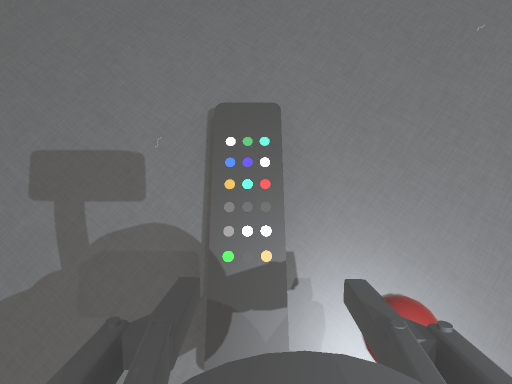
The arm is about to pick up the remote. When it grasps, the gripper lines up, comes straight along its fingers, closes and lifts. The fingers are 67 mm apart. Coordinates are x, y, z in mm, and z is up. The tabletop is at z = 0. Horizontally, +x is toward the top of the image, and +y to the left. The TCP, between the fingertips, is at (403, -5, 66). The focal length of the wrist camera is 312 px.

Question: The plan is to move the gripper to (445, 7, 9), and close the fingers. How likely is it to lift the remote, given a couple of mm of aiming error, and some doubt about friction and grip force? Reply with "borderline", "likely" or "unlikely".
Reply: likely

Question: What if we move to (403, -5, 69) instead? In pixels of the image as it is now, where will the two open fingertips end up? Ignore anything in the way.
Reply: (198, 289) and (345, 290)

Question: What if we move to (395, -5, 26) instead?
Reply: (211, 303) and (326, 305)

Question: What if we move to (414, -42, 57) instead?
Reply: (275, 266) and (408, 267)

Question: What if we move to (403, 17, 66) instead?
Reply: (152, 287) and (296, 289)

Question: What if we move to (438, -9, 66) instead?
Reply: (210, 216) and (344, 217)

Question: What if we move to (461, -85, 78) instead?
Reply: (365, 164) and (502, 166)
